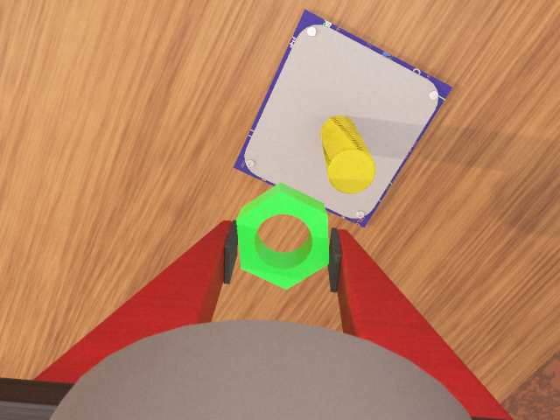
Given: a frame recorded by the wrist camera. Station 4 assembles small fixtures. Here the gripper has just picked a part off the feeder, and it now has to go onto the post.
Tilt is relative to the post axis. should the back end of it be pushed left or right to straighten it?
left
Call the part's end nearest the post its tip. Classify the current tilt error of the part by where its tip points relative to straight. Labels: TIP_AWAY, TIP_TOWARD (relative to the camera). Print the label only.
TIP_AWAY
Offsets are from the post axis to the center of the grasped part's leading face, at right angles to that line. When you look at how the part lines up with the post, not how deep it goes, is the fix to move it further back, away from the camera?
No
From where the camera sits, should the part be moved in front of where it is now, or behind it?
in front
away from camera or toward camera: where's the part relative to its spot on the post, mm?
away from camera, 14.8 mm
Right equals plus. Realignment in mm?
29.3 mm
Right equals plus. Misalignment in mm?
-29.3 mm
